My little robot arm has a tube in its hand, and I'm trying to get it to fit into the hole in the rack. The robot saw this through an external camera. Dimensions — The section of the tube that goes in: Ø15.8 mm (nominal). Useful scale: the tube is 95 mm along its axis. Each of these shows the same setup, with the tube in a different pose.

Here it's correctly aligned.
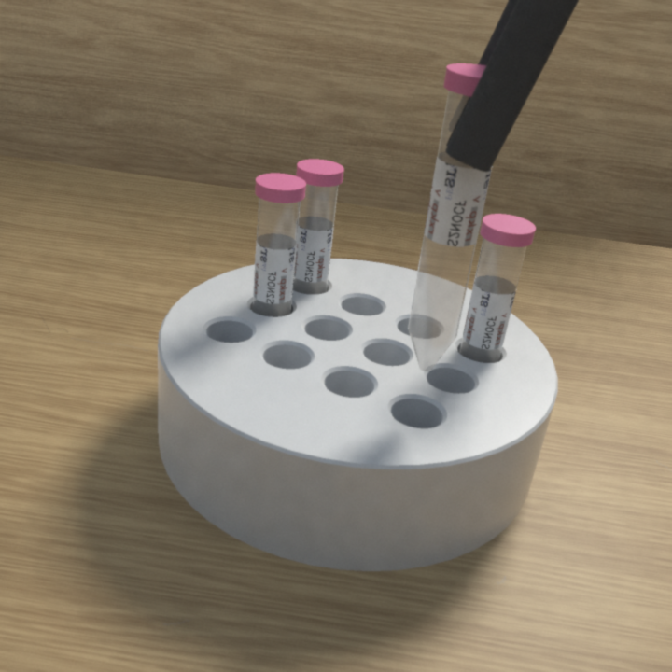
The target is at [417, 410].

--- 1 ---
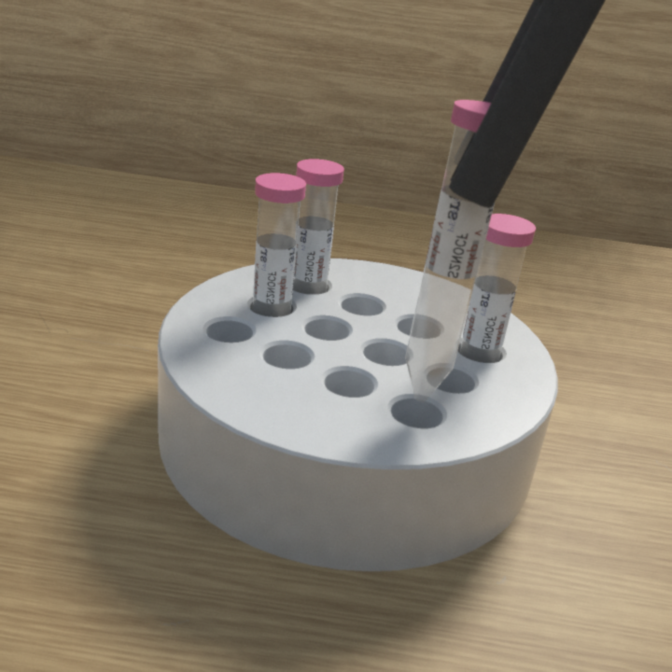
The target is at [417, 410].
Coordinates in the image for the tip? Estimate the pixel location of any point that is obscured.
[420, 398]

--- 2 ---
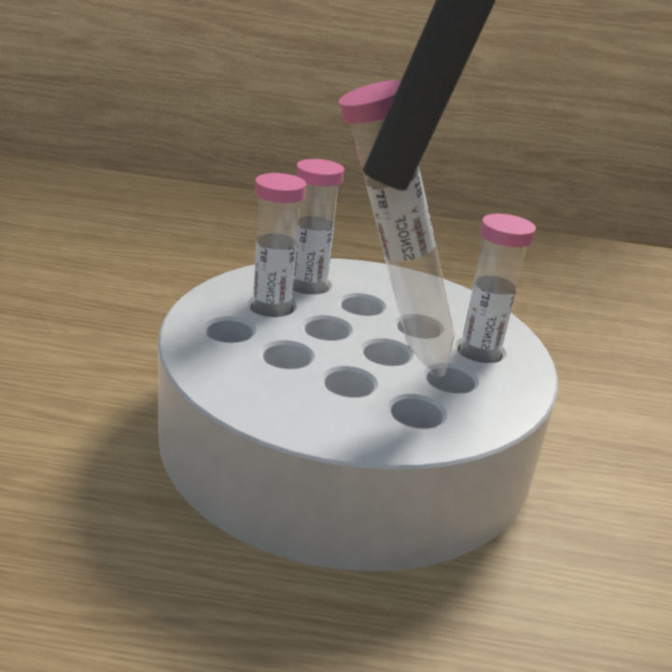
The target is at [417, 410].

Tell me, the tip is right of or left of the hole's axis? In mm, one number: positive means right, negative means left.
5

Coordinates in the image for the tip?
[439, 373]

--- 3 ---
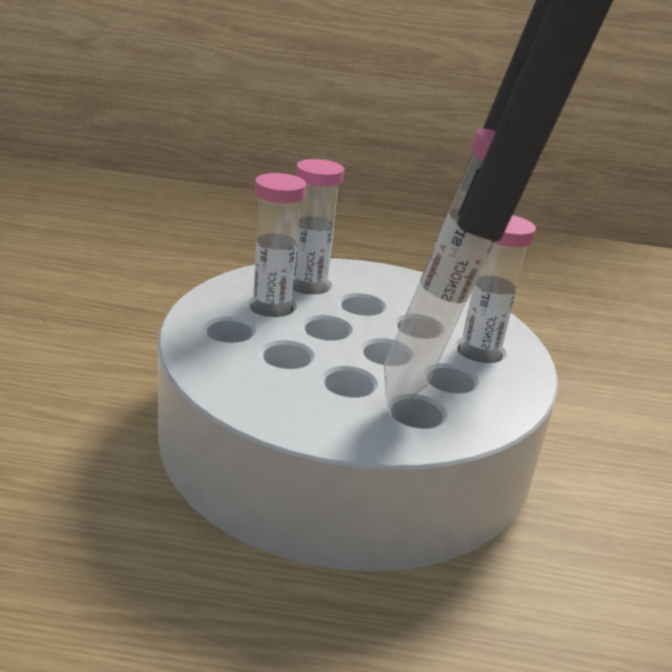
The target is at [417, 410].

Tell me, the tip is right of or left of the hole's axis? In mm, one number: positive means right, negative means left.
-9

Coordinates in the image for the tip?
[391, 406]

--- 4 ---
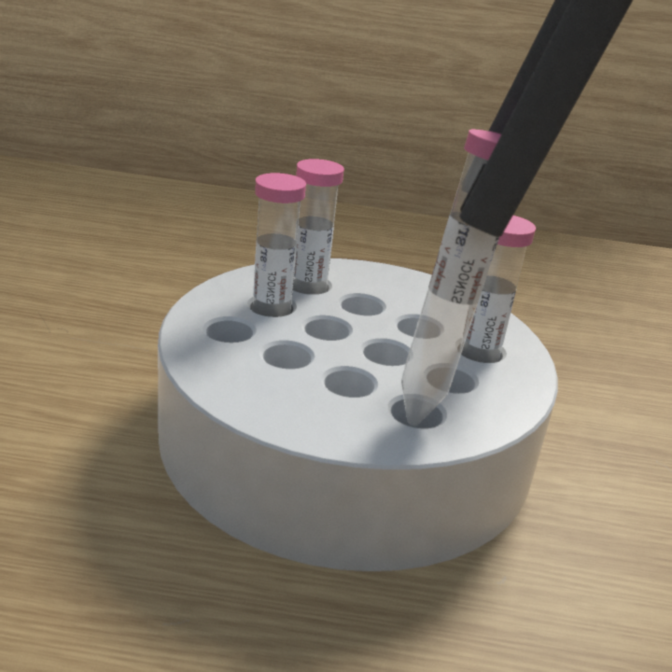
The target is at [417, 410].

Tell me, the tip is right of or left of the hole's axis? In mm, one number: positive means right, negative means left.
-1

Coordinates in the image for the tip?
[413, 422]

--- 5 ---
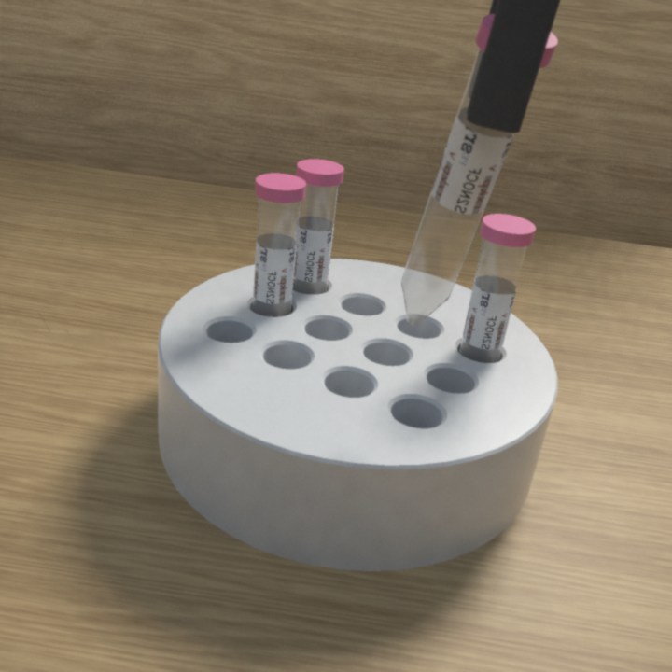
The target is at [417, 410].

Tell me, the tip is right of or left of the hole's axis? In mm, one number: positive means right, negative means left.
-7

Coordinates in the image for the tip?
[413, 321]

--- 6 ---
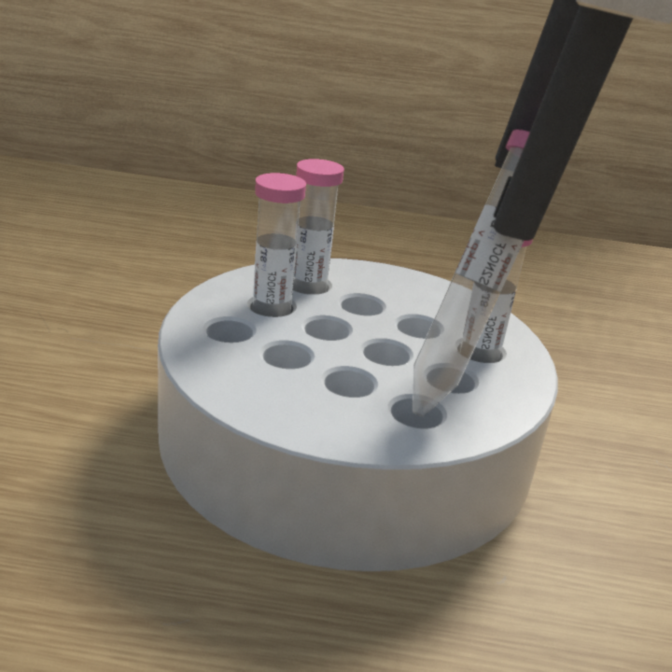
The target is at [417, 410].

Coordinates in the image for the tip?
[417, 414]

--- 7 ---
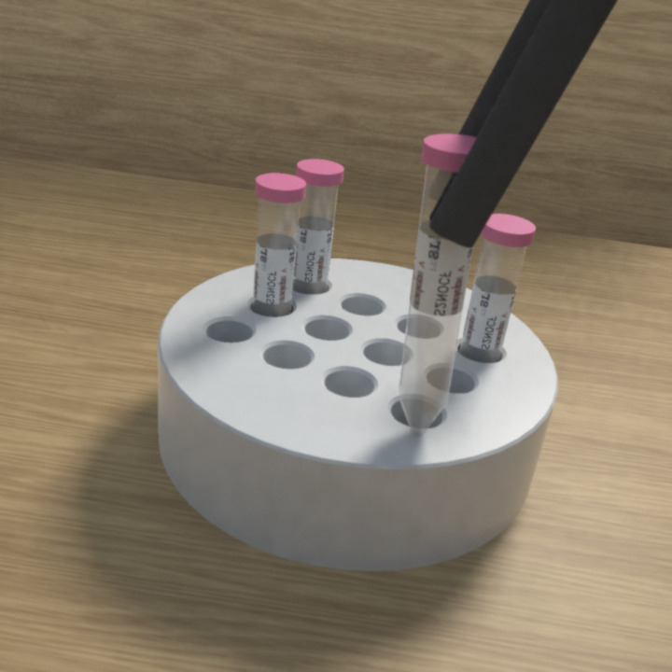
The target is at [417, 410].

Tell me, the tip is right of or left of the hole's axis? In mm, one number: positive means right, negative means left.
1

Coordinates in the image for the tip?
[417, 432]
